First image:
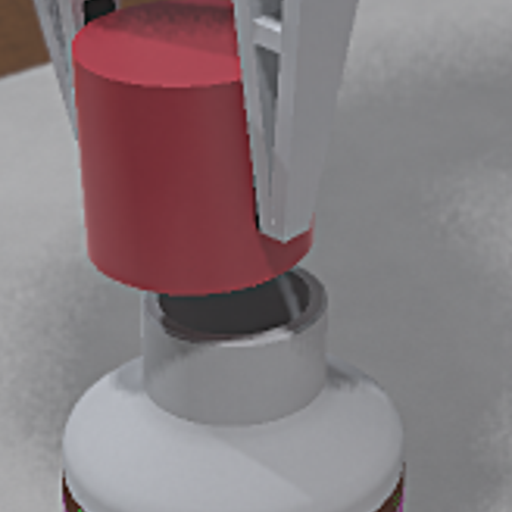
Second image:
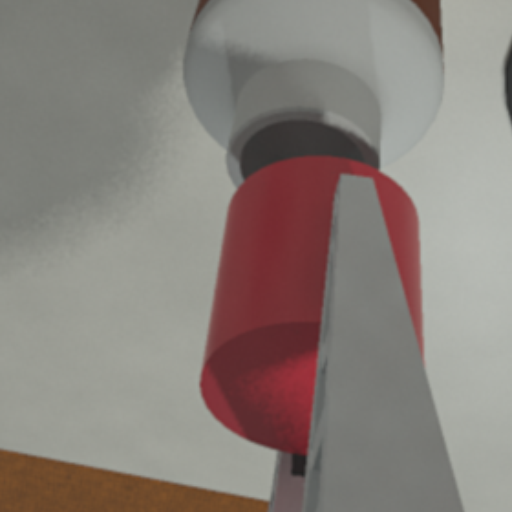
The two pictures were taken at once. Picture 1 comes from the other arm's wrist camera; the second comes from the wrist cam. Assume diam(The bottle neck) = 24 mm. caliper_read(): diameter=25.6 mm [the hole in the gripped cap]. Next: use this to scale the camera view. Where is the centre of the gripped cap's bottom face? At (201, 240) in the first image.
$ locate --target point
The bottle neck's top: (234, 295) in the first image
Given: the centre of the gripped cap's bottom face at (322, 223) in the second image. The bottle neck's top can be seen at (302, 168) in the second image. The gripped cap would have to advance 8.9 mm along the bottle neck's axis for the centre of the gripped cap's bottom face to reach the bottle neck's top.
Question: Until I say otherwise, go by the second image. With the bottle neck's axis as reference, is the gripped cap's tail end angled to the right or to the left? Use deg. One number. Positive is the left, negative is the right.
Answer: -1
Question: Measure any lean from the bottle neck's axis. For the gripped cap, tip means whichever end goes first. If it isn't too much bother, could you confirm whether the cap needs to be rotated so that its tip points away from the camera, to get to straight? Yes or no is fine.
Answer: Yes
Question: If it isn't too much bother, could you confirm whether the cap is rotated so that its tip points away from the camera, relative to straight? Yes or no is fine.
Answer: No
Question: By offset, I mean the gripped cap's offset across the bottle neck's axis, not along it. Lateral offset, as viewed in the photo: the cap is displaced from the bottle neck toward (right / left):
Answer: Right
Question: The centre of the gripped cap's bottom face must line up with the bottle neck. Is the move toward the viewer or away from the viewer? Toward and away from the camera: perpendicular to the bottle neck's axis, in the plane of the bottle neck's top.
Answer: Toward
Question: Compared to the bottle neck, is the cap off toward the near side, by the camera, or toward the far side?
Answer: Toward the far side, 2.1 mm.
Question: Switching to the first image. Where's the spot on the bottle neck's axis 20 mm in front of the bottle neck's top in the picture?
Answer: (234, 155)
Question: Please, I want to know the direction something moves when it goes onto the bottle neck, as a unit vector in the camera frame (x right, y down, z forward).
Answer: [-0.04, 0.93, 0.38]
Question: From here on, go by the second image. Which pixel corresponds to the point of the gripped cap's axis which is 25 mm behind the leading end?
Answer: (313, 376)
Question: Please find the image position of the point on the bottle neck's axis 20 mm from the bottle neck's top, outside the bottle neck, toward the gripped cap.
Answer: (290, 270)
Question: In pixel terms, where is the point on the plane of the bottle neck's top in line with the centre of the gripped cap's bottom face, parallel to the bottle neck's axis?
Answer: (326, 180)
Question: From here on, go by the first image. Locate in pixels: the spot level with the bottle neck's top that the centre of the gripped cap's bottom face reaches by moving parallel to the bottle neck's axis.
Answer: (201, 302)
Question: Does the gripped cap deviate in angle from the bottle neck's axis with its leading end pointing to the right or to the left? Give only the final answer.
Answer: Right
